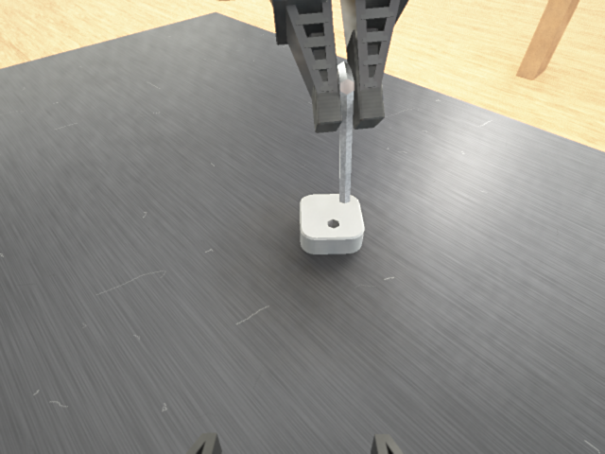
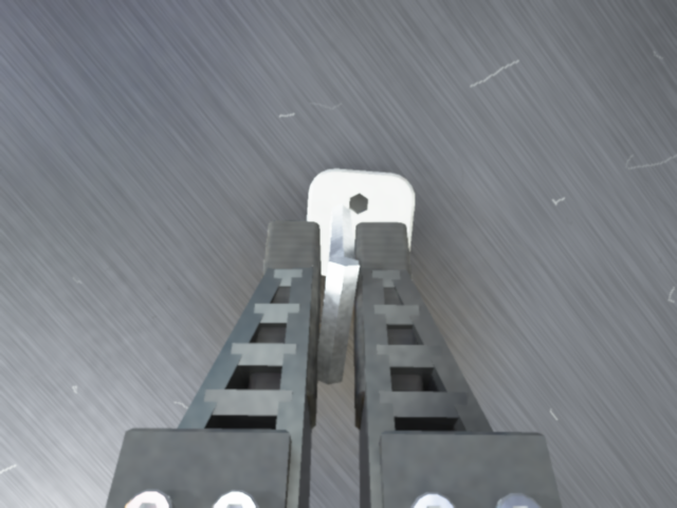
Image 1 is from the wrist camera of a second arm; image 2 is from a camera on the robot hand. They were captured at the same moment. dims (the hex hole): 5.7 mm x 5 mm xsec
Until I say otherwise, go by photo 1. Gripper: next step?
Swing the gripped hex key's back end 4° to the right and 6° toward the viewer, pivoting on its tip. Roll it 3° anticlockwise, as seen from its back end. Shift the gripped hex key 3.7 mm to the left and 2.6 mm toward the viewer. Then guide it straight in.

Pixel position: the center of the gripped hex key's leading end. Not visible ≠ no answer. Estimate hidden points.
(344, 200)

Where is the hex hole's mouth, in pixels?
(333, 223)

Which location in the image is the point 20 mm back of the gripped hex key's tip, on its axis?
(345, 156)

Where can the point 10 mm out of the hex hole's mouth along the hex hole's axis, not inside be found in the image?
(334, 206)

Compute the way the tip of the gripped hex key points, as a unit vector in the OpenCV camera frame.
[0.06, 0.76, 0.65]

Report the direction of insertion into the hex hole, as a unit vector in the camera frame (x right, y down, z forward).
[0.01, 0.68, 0.73]

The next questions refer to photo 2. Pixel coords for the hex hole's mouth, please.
(358, 203)

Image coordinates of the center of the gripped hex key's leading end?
(340, 213)

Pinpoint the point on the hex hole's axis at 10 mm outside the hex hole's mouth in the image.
(358, 206)

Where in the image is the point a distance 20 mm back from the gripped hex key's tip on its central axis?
(341, 234)

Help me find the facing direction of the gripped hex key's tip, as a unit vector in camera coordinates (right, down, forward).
[0.00, -0.28, 0.96]

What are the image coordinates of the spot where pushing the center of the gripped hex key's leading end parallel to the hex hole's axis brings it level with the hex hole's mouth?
(342, 210)

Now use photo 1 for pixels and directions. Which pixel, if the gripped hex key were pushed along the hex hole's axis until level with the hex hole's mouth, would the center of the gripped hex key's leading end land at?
(342, 220)

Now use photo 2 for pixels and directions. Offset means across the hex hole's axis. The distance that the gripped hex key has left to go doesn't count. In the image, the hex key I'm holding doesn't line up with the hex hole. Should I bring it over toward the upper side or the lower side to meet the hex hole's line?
upper

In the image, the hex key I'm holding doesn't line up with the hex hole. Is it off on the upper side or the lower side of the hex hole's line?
lower

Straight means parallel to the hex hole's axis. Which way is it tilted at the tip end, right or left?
left

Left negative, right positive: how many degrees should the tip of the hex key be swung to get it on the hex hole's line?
2°
